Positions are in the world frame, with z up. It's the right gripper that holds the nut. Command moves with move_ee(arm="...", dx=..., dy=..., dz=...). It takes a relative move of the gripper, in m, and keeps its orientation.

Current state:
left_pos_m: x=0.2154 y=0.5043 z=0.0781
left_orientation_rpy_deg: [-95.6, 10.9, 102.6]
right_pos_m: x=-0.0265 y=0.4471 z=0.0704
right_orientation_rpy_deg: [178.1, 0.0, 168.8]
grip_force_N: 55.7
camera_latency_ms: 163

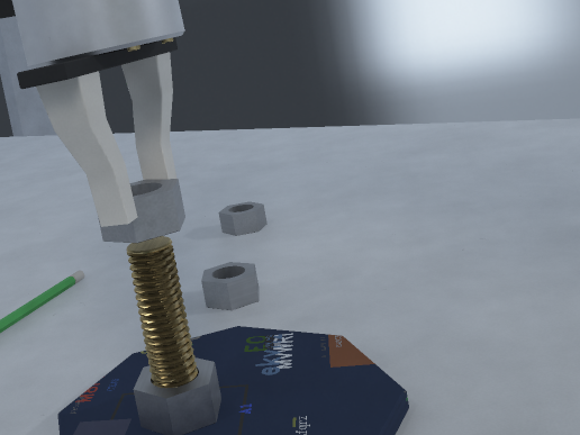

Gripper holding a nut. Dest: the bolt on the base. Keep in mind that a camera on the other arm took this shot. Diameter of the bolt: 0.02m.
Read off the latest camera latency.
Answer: 163 ms

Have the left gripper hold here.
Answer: move_ee(arm="left", dx=0.0000, dy=0.0000, dz=0.0000)
